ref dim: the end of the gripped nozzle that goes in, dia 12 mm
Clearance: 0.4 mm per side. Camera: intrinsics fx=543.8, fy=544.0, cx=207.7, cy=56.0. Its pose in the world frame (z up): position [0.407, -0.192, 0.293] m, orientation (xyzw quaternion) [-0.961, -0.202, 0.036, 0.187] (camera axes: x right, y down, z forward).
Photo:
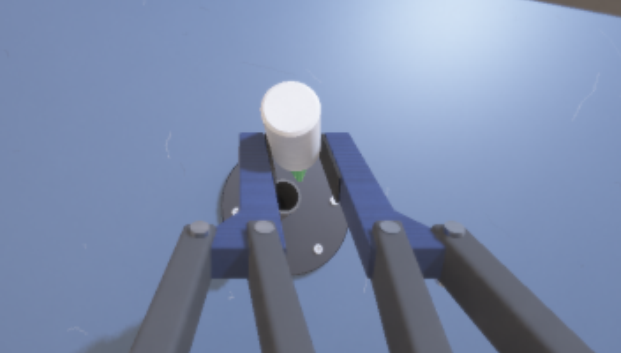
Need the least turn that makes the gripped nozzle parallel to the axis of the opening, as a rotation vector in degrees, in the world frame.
[1, 12, 0]
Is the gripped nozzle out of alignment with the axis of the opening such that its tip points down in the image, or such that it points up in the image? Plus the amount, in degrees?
5° down
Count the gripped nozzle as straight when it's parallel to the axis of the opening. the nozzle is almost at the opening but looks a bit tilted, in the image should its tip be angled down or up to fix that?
its tip should be angled up.
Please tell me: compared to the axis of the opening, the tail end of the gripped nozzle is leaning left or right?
Left
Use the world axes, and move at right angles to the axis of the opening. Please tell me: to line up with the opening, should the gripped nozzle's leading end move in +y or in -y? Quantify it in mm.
4.7 mm -y
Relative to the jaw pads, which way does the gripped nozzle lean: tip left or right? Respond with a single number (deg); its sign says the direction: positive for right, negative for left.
+10
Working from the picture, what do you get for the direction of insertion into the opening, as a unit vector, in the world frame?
[0.00, 0.00, -1.00]
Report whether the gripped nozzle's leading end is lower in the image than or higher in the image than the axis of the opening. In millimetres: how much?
3.7 mm higher
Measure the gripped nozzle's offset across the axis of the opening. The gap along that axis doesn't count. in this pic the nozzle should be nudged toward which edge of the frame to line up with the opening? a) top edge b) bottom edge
b
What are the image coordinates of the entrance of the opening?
x=283, y=196
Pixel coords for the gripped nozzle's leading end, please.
x=299, y=179
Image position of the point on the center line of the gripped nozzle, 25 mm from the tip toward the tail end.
x=297, y=161
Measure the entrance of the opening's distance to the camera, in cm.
24.6 cm
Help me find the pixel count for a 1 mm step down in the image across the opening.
2.4
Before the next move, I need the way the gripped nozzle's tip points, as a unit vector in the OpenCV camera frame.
[0.18, 0.45, 0.87]
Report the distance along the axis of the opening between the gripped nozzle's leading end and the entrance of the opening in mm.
Can't tell exactly when looking along the axis: probably 18 to 44 mm. A side view would settle it.
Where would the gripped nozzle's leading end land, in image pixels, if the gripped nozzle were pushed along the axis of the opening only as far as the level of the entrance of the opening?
x=291, y=187
